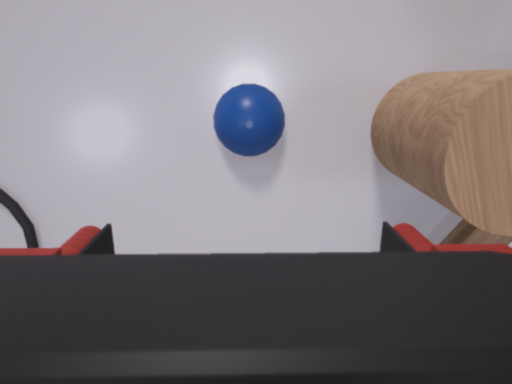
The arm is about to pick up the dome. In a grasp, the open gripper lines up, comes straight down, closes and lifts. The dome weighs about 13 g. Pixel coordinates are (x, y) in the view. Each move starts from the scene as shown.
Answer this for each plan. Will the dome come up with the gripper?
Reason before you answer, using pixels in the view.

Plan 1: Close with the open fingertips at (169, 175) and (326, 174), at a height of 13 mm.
Way in: clear.
Between the pads: nothing. They close 7 mm to the side of it.
Answer: No.

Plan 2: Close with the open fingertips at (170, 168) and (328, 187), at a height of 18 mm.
Way in: clear.
Between the pads: nothing. They close 11 mm to the side of it.
Answer: No.
